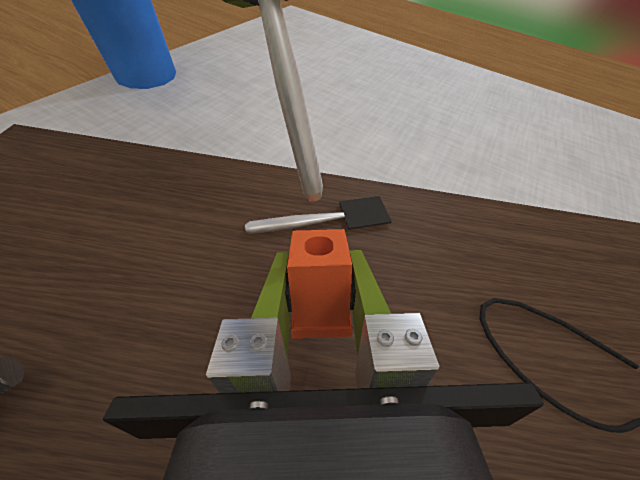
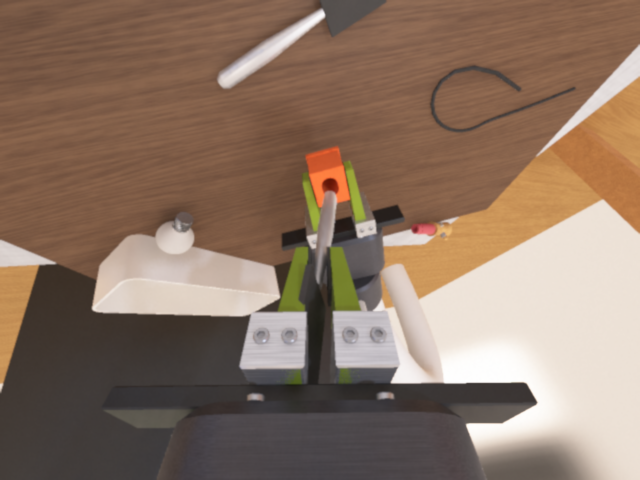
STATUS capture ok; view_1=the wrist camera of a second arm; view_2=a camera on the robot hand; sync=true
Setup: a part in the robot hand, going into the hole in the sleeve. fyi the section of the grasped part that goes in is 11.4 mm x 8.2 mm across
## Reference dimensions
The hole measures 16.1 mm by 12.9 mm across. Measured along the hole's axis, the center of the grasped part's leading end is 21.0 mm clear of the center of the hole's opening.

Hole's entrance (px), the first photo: (319, 245)
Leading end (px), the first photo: (315, 197)
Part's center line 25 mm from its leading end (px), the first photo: (300, 135)
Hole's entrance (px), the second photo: (330, 187)
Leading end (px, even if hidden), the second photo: (330, 195)
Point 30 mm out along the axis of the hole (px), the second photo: (334, 206)
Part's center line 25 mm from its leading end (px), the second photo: (327, 215)
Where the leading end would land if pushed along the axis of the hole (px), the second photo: (328, 183)
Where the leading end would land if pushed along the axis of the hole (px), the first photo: (316, 240)

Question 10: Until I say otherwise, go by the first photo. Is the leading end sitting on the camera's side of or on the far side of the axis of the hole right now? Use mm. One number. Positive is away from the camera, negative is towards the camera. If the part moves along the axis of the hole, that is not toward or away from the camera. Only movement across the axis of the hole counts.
4.1

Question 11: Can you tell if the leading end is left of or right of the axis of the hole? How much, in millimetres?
0.9 mm left

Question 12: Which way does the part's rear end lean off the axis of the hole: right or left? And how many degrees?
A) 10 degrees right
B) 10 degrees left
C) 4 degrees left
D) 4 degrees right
B

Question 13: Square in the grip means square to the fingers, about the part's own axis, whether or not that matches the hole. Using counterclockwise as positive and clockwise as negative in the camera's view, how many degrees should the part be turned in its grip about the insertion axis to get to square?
-12°

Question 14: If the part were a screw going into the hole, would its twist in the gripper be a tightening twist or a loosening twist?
It would be a loosening twist of 12 degrees.

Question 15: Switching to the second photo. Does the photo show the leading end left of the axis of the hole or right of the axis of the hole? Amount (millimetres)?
1.0 mm left

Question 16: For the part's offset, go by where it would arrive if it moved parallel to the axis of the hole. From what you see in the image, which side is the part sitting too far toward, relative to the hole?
The left
